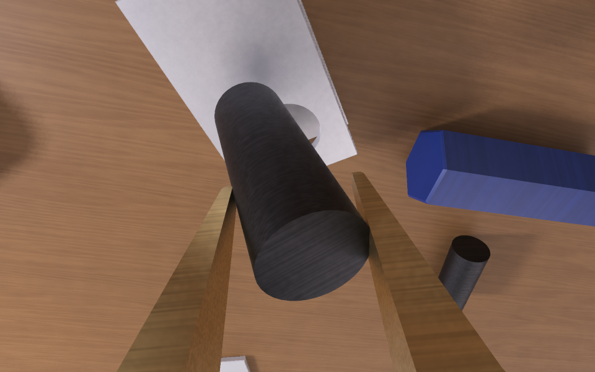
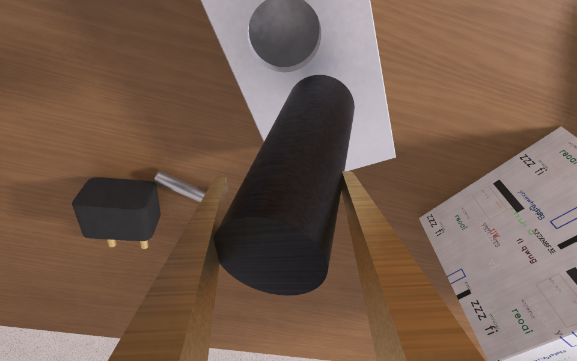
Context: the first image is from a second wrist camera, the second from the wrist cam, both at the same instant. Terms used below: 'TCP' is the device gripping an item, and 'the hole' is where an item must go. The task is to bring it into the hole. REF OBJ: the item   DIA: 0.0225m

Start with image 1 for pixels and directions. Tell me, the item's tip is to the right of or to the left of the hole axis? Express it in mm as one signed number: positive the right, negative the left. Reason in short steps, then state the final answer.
Tip at [249, 116], hole at [289, 133]
Gap along the axis ≈ 18.4 mm
Pushed straight in, it lands at [253, 93]
Its miss has a component of 37.6 px to the left
Scale that way ≈ 2.63 px/mm
Offset = 37.6 / 2.63 = 14.3 mm
Final answer: -14.3

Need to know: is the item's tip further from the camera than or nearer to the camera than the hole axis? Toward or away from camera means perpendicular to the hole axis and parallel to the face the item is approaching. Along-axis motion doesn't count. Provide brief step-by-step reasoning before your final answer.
Image 1: tip at [249, 116], hole at [289, 133]
Image 2: tip at [320, 107], hole at [284, 36]
Let g be the gap along the axis, d the offset away from image 1's camera, and s the offset to the right in image 1
s ≈ -14.3 mm
In image 1 it looks -5.9 mm out along the axis: 0.49 g + 0.87 d + 0.09 s = -5.9
In image 2 it looks 23.0 mm out along the axis: 0.26 g - 0.93 d - 0.26 s = 23.0
Solving: g = 18.3 mm, d = -15.6 mm
Final answer: nearer

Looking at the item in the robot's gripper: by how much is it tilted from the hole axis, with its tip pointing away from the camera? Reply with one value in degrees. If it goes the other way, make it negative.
4

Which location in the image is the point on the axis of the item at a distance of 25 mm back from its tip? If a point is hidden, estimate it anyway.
[267, 153]

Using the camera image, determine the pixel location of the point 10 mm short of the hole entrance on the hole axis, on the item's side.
[289, 146]

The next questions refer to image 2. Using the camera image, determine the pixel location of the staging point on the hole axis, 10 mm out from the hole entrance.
[285, 44]

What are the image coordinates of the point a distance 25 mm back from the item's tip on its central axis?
[306, 148]

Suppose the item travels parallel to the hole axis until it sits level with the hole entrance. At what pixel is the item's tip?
[315, 86]

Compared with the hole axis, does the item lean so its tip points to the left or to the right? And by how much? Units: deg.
right, 15 deg

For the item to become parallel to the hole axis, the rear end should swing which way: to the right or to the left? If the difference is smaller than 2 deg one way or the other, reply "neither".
right
